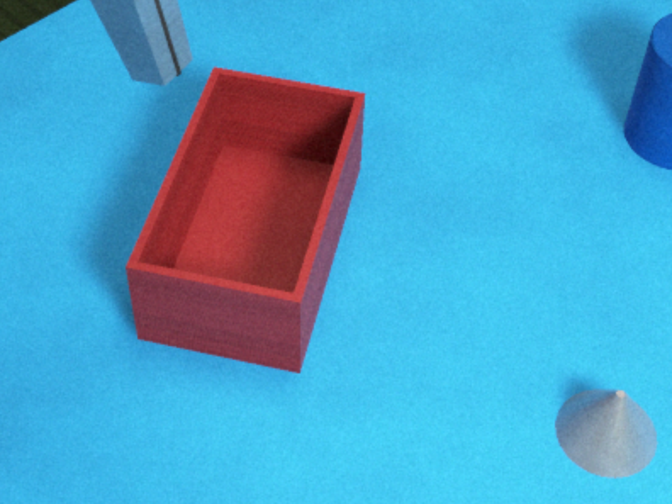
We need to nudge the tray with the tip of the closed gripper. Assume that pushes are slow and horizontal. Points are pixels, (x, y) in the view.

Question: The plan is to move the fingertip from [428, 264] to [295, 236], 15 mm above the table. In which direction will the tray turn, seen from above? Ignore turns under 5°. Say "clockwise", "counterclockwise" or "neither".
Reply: neither
